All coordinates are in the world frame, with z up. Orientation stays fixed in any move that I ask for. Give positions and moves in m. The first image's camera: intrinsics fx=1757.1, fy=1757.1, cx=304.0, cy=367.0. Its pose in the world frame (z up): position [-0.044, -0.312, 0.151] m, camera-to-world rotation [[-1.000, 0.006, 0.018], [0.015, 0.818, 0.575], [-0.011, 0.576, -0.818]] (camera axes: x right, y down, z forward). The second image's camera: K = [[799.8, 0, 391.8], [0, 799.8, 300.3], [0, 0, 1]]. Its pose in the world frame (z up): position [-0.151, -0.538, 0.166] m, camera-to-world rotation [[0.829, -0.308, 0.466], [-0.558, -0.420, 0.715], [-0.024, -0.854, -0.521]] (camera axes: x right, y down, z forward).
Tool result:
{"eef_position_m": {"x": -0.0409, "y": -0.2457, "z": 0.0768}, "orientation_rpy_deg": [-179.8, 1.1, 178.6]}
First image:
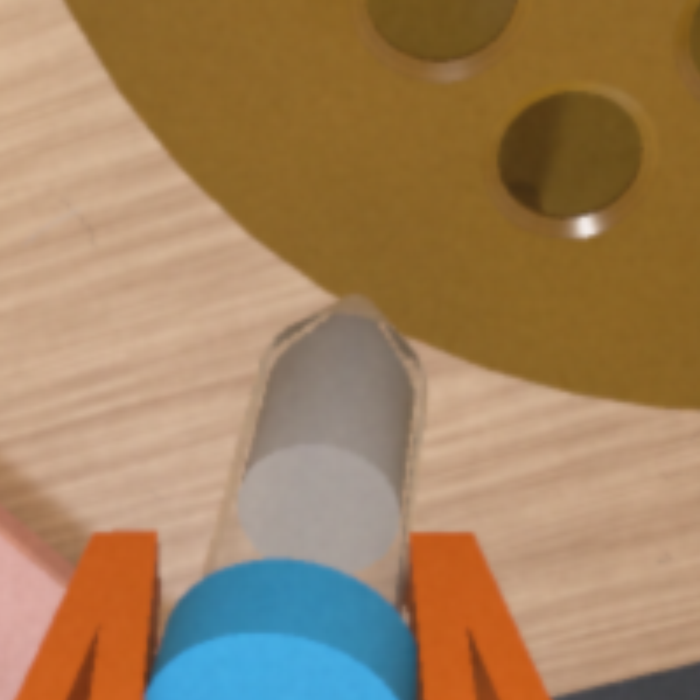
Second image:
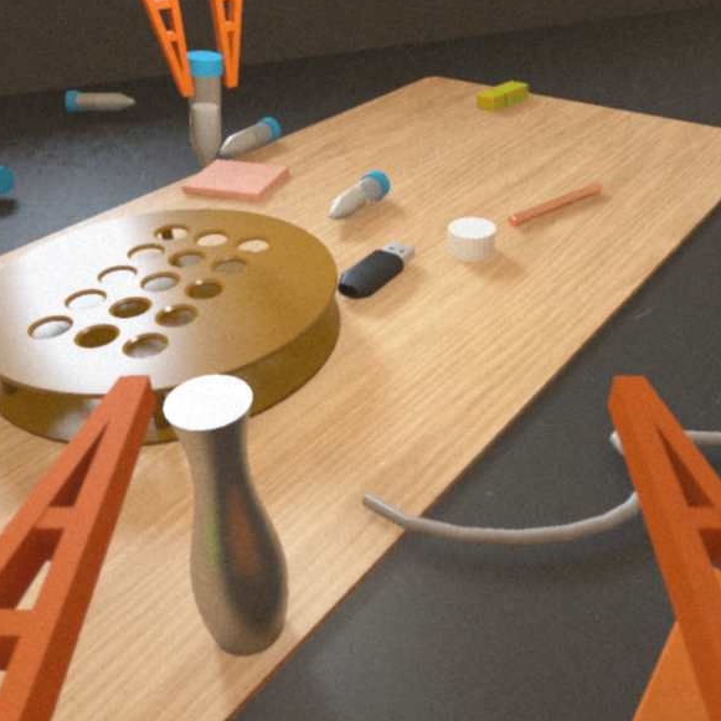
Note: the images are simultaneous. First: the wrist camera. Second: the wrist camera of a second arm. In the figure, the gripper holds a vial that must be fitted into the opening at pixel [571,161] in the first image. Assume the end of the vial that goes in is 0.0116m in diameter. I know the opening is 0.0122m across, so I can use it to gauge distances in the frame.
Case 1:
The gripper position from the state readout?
{"x": -0.0409, "y": -0.2457, "z": 0.0768}

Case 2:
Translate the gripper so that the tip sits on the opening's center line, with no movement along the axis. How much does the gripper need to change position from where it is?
{"x": -0.0183, "y": 0.0013, "z": 0.0000}

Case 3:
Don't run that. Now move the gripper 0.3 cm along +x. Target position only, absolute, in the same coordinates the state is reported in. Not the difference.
{"x": -0.0379, "y": -0.2457, "z": 0.0768}

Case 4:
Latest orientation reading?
[-179.8, 1.1, 178.6]
